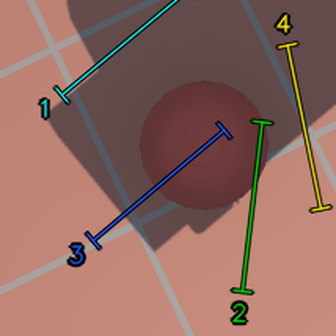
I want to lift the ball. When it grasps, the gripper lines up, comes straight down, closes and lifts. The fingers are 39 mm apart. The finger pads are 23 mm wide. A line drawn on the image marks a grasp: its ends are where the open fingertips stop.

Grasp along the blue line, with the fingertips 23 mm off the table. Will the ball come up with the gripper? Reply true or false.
false
